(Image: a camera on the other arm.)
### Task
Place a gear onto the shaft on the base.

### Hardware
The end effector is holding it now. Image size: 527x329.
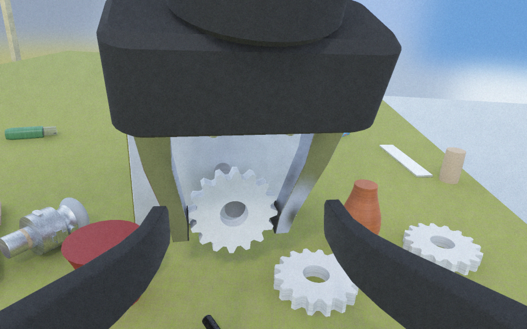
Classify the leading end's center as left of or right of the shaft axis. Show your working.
Leading end at (231, 207), shaft at (235, 208)
Gap along the axis ≈ 1.6 mm
Pushed straight on, it lands at (231, 206)
Its miss has a component of 2.8 px left
Scale that way ≈ 1.6 px/mm
Offset = 2.8 / 1.6 = 1.7 mm
So: left

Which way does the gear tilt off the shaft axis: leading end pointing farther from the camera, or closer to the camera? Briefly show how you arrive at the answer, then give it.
If it were straight, the gear would be seen about 31° from end-on
It's seen about 28° from end-on
Its tail end leans 31 - 28 = 3° closer to the camera, so its leading end points farther from the camera
So: farther

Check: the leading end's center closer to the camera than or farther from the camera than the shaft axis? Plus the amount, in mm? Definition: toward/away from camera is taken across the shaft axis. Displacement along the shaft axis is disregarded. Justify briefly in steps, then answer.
Leading end at (231, 207), shaft at (235, 208)
Gap along the axis ≈ 1.6 mm
Pushed straight on, it lands at (231, 206)
Its miss has a component of 3.2 px closer to the camera
Scale that way ≈ 1.37 px/mm
Offset = 3.2 / 1.37 = 2.3 mm
So: closer, 2.3 mm
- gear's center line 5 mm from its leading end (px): (233, 211)
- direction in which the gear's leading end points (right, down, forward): [-0.22, -0.34, 0.92]
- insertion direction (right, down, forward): [-0.22, -0.38, 0.90]
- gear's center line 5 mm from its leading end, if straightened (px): (233, 211)
